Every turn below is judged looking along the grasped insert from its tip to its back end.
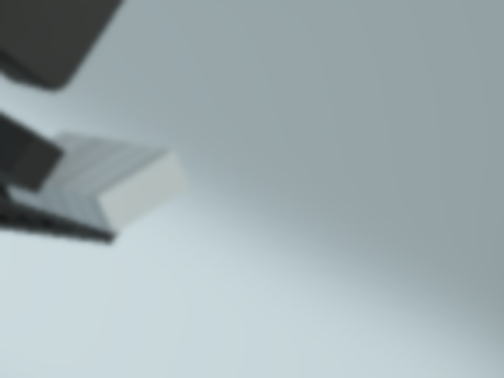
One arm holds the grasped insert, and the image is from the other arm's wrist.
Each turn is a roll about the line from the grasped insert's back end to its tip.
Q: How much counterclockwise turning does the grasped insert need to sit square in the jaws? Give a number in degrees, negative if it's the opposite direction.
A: +28
